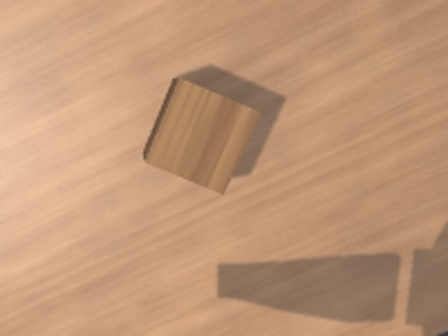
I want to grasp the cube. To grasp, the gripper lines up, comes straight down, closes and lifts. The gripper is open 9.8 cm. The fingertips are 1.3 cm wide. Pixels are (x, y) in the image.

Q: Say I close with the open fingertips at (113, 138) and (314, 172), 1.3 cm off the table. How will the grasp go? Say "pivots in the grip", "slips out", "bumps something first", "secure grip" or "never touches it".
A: secure grip
